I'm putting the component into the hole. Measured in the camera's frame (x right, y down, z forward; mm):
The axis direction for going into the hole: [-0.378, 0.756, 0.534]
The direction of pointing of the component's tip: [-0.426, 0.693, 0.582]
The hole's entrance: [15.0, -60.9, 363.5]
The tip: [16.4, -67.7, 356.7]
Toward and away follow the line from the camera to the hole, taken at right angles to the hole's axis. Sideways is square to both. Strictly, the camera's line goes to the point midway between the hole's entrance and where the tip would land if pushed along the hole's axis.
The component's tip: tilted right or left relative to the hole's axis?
left
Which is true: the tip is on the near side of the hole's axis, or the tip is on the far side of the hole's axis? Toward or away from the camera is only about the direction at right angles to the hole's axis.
near side
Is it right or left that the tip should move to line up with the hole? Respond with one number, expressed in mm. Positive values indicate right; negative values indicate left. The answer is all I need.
2
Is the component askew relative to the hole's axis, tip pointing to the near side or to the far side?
far side
